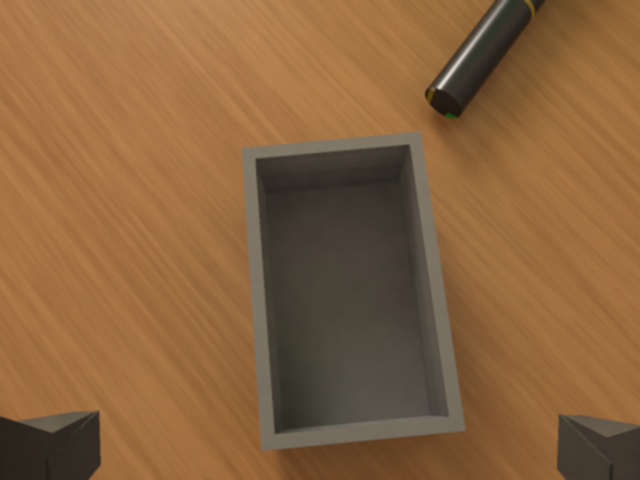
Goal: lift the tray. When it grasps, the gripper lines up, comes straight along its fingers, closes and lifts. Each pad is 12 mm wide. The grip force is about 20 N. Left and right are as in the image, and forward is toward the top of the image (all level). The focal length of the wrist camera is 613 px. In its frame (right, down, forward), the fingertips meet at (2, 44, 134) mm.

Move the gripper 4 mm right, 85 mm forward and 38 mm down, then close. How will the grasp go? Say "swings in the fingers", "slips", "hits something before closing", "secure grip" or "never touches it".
secure grip

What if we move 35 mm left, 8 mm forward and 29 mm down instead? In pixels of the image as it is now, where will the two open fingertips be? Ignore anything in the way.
(11, 402) and (383, 404)
